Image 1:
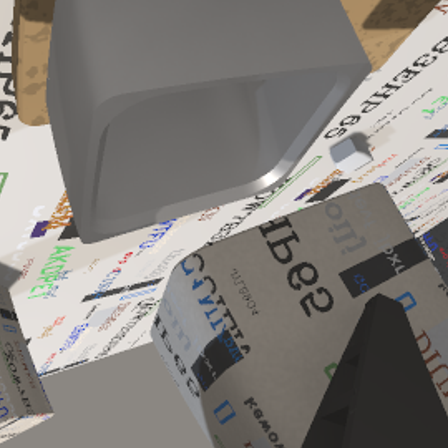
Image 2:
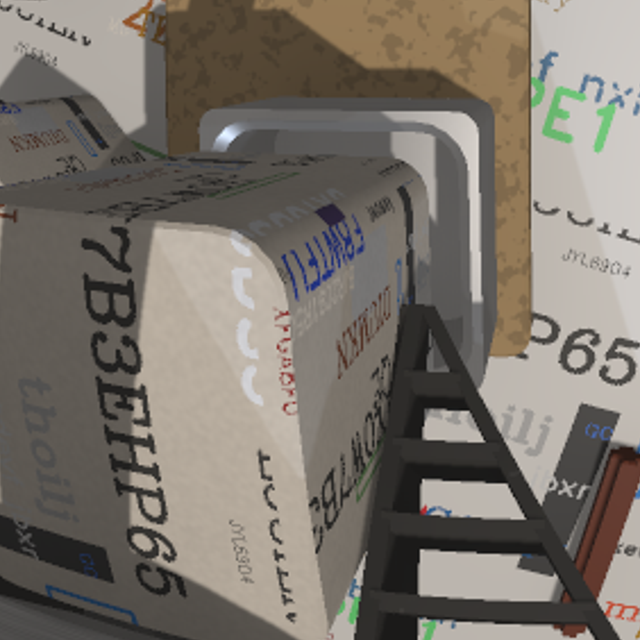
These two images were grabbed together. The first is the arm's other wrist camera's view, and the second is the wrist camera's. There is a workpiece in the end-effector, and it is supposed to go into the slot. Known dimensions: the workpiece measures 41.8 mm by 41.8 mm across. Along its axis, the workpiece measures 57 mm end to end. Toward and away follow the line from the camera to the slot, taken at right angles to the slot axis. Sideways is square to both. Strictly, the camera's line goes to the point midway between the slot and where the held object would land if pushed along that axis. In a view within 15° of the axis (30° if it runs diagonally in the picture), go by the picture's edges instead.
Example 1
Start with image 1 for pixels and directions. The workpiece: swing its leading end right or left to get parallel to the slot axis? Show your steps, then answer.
Leading end at (258, 262)
20 mm back along its center line: (315, 361)
If it were straight, that would be at (310, 364)
The difference has a component of 5.7 px right
At about 5.53 px/mm, that's 5.7 / 5.53 = 1.0 mm
Its rear end leans asin(1.0 / 20) = 3° that way, so its leading end points left
=> Right

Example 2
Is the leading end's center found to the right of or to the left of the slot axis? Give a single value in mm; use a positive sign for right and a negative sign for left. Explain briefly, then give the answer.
Leading end at (258, 262), slot at (212, 158)
Gap along the axis ≈ 21.5 mm
Pushed straight in, it lands at (213, 157)
Its miss has a component of 1.5 px right
Scale that way ≈ 5.14 px/mm
Offset = 1.5 / 5.14 = 0.3 mm
=> 0.3

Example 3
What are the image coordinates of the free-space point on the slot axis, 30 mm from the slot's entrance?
(277, 305)

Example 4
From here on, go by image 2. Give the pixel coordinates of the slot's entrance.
(336, 255)

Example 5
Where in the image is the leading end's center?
(298, 290)

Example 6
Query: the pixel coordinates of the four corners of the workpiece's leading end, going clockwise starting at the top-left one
(175, 152), (425, 160), (434, 422), (194, 397)

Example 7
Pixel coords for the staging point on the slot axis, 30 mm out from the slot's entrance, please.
(279, 309)

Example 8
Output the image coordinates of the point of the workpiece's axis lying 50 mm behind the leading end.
(125, 417)

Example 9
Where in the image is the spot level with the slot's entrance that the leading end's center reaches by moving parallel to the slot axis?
(336, 254)
